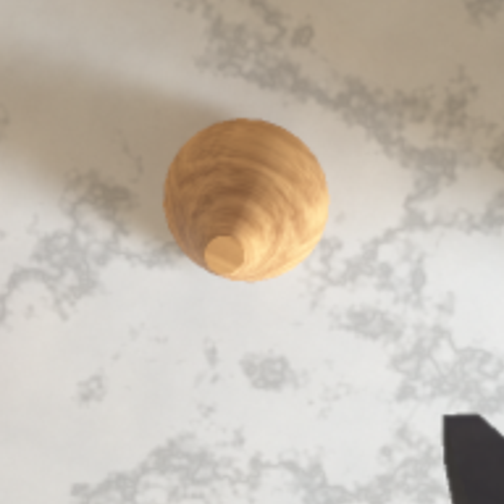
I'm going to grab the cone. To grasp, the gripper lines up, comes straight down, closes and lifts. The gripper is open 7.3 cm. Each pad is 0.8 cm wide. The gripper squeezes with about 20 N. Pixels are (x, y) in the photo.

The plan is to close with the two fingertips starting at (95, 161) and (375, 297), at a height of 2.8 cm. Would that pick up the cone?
Yes.
